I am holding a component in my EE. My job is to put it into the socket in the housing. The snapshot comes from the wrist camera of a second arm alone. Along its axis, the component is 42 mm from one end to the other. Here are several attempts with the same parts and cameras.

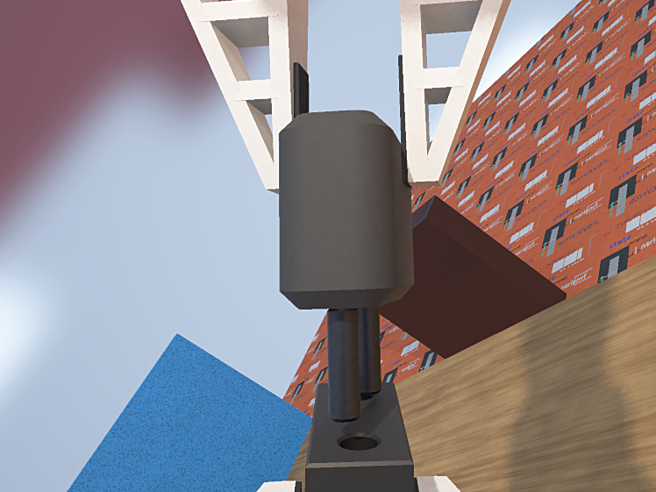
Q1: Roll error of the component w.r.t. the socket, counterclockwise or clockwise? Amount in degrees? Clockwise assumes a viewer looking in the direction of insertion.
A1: clockwise, 12°
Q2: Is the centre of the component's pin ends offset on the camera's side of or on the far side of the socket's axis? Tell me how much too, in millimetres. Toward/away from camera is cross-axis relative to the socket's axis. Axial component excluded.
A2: camera's side, 0.2 mm
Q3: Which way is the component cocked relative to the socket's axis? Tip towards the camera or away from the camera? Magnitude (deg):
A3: towards, 8°
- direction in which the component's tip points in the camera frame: [0.04, 0.99, -0.14]

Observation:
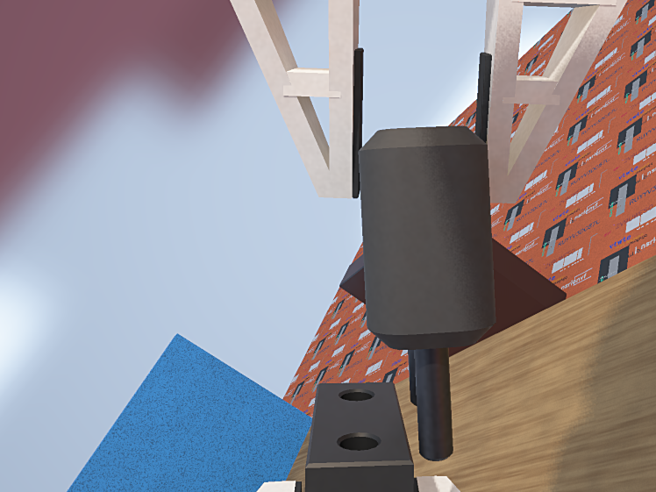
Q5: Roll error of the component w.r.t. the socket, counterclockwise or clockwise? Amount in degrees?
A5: clockwise, 2°
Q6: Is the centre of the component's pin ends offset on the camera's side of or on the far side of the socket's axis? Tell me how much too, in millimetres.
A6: camera's side, 5.0 mm
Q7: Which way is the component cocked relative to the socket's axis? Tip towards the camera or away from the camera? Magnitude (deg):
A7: 0°
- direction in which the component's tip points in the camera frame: [0.05, 1.00, 0.01]

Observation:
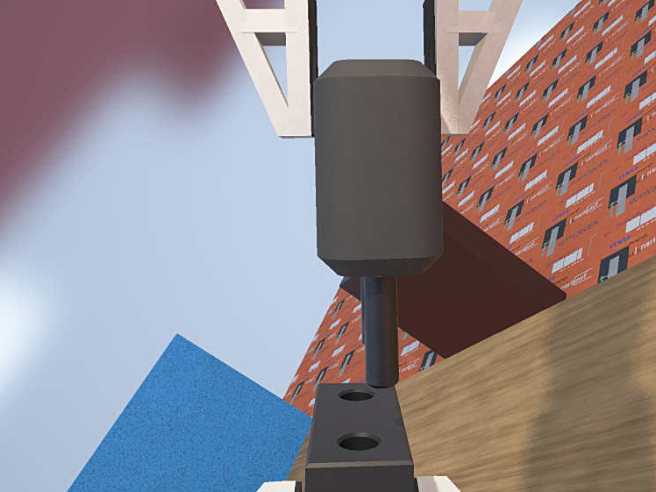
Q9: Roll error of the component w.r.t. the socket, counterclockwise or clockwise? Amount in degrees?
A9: 0°
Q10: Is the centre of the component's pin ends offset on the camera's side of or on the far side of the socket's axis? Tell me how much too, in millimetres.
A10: camera's side, 3.0 mm
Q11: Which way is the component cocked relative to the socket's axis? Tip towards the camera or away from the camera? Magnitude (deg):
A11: away, 1°
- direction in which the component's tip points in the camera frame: [0.02, 1.00, 0.02]

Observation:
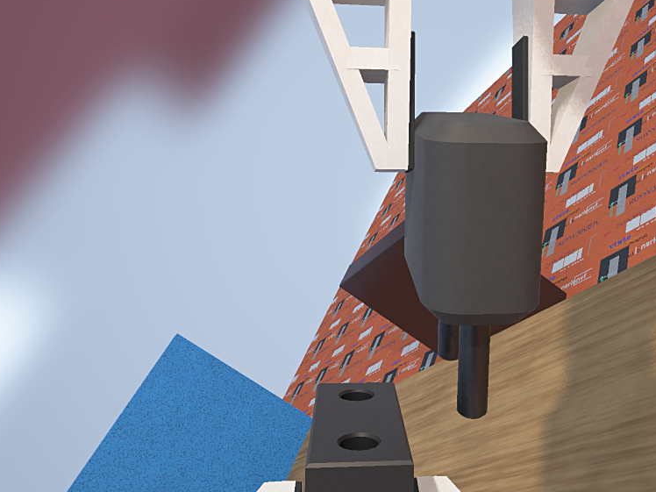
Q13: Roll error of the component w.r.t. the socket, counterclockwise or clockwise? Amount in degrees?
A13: 0°
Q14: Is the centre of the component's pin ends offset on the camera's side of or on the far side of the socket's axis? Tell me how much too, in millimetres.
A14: far side, 4.3 mm
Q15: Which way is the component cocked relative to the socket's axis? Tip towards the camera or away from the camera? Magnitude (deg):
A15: away, 9°
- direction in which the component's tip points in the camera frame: [-0.02, 0.99, 0.15]

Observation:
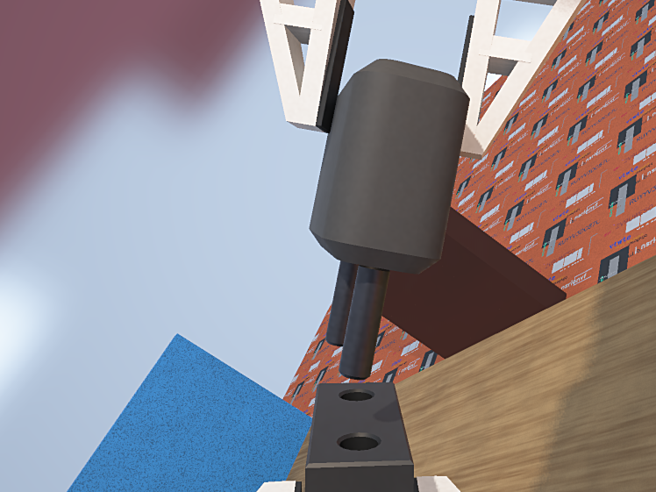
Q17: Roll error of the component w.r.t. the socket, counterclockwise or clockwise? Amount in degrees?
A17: counterclockwise, 7°
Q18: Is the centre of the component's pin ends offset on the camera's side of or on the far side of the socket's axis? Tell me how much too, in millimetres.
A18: camera's side, 1.5 mm
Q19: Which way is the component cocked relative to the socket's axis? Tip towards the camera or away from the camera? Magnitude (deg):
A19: towards, 3°
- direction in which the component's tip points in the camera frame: [-0.19, 0.98, -0.07]

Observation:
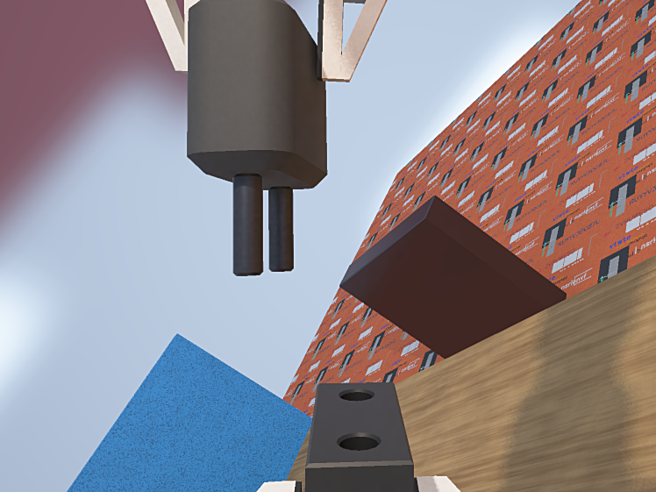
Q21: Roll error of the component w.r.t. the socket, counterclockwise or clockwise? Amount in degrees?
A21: clockwise, 9°
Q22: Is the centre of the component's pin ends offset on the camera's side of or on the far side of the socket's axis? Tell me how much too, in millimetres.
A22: far side, 9.7 mm
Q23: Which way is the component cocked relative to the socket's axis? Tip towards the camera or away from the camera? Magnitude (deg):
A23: towards, 6°
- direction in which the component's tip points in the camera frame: [0.03, 0.99, -0.11]

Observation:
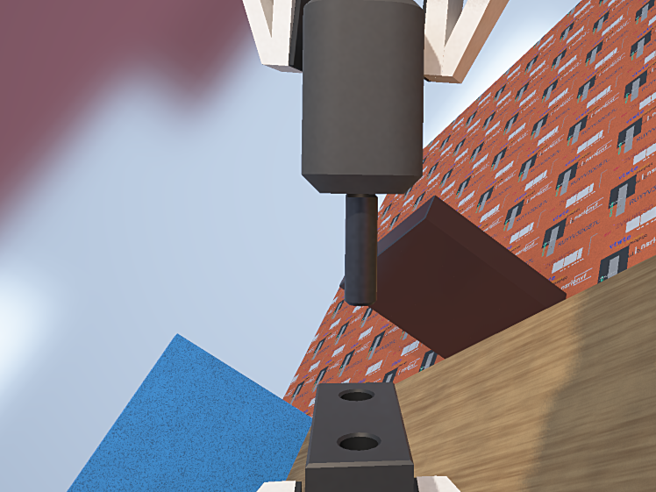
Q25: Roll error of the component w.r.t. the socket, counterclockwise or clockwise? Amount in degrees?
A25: 0°
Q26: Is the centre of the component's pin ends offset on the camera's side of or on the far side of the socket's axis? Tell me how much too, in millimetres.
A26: far side, 0.2 mm
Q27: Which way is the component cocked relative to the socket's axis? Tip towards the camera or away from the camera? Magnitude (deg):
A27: 0°
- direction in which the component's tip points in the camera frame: [-0.01, 1.00, 0.00]

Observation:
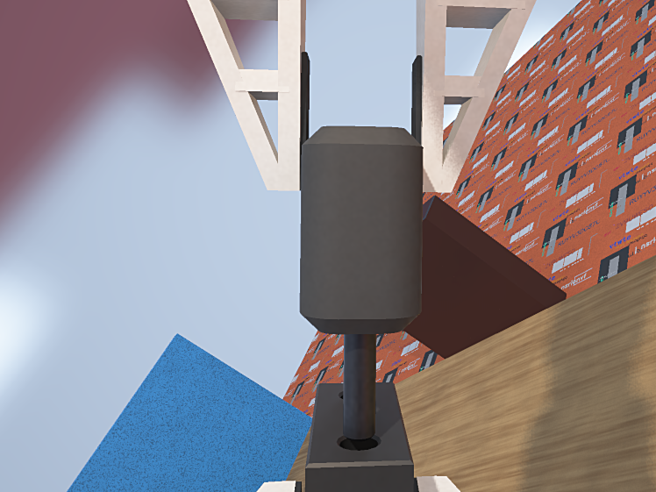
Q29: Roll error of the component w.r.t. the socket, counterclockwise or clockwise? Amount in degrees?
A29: 0°
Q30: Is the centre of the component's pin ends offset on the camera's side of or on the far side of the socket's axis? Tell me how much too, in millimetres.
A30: 0.0 mm
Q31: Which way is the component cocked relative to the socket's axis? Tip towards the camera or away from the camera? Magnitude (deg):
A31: 0°
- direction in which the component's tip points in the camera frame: [-0.01, 1.00, 0.00]
